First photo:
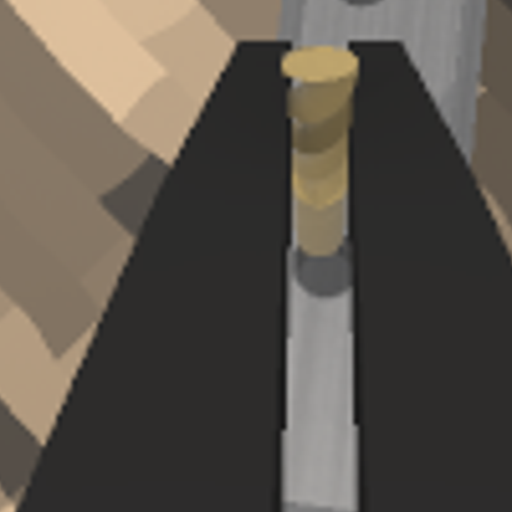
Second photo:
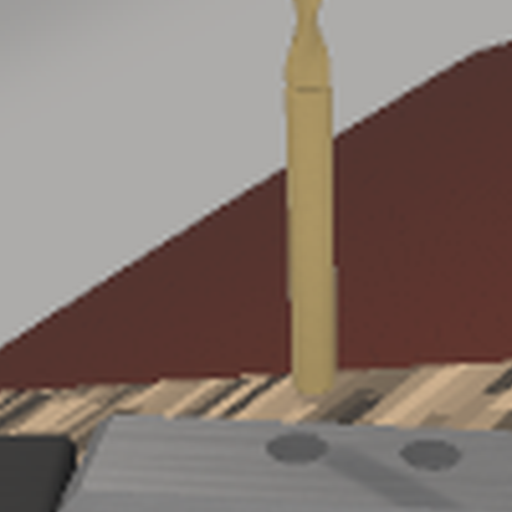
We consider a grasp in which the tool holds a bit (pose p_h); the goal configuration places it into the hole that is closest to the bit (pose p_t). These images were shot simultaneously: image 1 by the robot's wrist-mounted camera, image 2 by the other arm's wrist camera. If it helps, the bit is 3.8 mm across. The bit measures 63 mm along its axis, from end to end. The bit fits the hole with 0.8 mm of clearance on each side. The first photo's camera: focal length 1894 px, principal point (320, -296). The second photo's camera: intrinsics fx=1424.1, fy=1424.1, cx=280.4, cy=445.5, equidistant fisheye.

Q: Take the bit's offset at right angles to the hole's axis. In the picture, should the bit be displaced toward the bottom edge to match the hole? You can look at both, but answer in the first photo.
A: Yes
